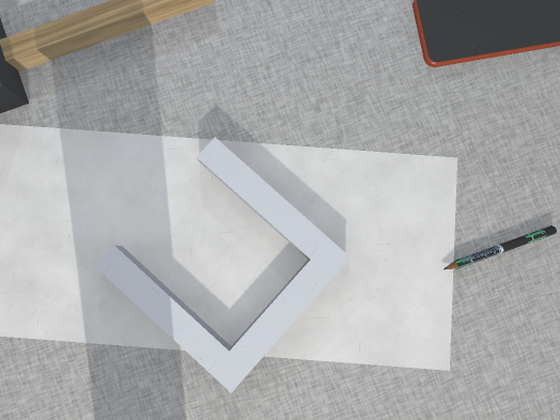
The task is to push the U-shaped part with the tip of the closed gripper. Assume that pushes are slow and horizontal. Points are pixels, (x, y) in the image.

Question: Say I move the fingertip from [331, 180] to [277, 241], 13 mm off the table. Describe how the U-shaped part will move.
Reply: It slides along with almost no turn.
